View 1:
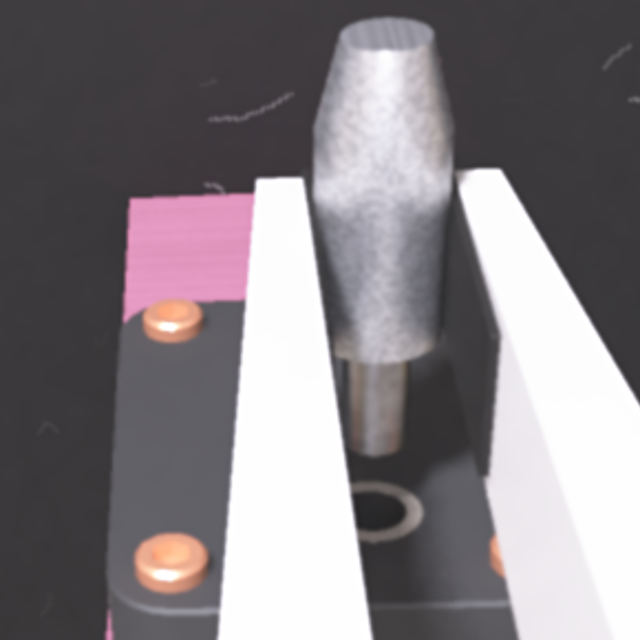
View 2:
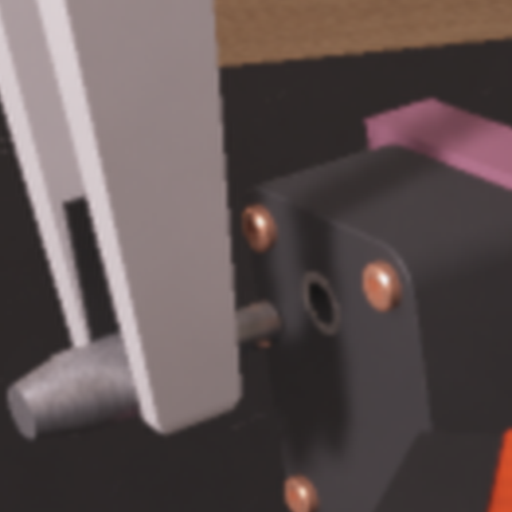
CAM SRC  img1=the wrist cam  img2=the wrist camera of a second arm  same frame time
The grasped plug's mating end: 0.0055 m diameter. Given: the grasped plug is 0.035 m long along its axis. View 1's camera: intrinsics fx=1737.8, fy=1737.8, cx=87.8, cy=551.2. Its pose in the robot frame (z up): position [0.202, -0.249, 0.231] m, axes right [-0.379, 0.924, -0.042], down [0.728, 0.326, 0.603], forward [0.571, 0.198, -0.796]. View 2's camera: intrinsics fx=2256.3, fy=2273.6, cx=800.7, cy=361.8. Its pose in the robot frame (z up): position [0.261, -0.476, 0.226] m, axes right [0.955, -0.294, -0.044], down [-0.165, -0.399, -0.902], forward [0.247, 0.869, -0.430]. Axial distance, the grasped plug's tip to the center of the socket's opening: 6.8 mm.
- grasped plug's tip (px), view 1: (373, 445)
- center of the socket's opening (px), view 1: (371, 511)
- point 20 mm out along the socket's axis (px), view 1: (378, 305)
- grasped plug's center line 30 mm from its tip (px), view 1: (384, 103)
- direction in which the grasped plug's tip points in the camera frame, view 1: [0.07, 0.80, 0.60]
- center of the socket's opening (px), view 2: (321, 303)
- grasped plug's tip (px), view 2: (276, 319)
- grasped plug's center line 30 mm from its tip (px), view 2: (61, 398)
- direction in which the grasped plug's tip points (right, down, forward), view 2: [0.72, -0.33, 0.61]
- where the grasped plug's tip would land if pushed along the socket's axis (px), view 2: (321, 303)
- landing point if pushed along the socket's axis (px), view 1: (371, 511)

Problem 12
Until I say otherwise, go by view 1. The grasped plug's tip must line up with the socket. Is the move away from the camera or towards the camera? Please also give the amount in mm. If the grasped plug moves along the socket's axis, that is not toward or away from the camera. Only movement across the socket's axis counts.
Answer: 0.0 mm
